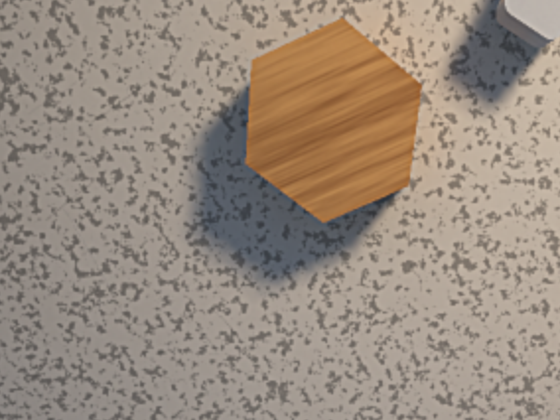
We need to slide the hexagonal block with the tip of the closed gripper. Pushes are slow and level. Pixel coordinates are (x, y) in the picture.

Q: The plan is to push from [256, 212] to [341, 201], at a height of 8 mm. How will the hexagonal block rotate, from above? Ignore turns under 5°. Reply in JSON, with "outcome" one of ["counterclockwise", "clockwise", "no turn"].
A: {"outcome": "counterclockwise"}
